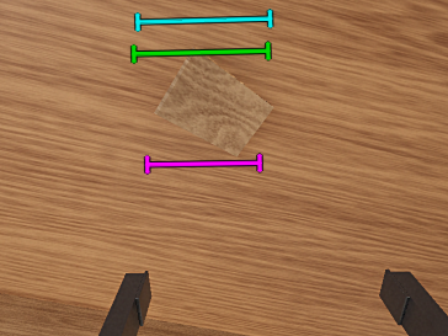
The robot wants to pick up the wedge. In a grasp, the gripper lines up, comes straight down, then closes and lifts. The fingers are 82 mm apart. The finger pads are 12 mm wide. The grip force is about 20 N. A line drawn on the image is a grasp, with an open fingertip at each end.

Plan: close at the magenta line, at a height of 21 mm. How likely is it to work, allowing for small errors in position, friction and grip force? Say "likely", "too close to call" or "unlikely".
unlikely
